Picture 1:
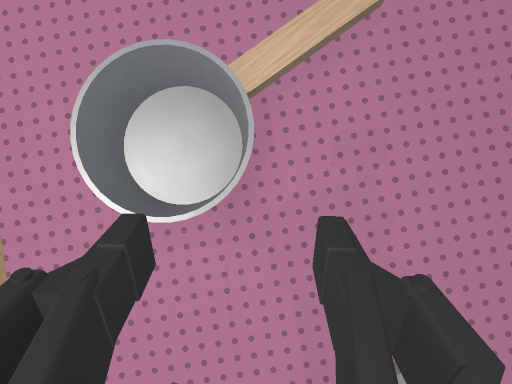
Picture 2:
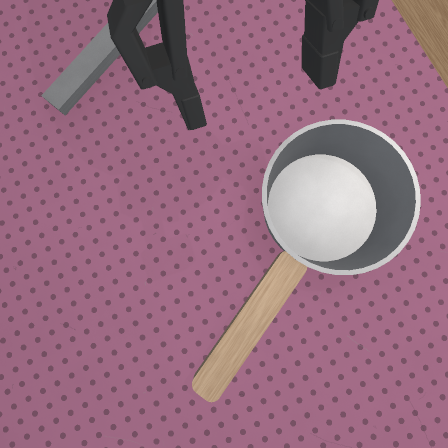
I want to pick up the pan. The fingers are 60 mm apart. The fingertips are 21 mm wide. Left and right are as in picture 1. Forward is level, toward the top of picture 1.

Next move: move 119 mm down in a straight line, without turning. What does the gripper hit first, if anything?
The pan
